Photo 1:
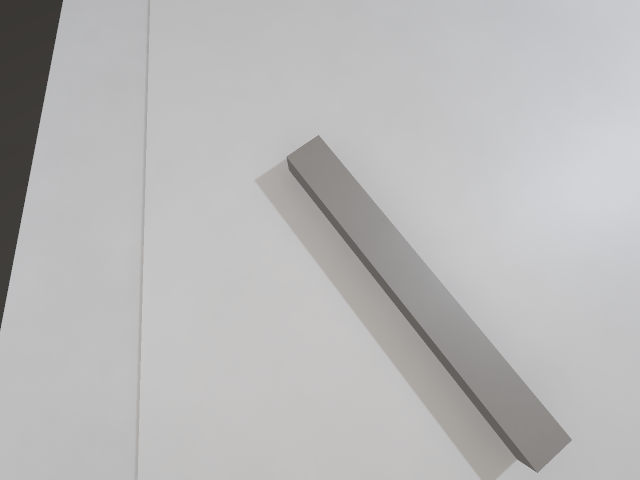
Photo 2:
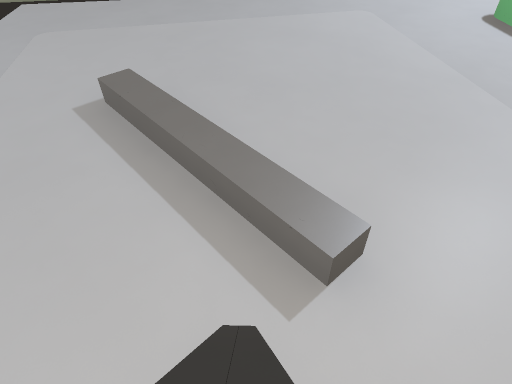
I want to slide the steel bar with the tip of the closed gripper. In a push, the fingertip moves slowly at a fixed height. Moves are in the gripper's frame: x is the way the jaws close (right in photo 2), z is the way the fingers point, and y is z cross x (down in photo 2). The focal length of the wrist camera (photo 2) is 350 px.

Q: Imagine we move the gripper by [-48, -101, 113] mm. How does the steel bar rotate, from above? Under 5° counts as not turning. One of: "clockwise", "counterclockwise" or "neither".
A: neither
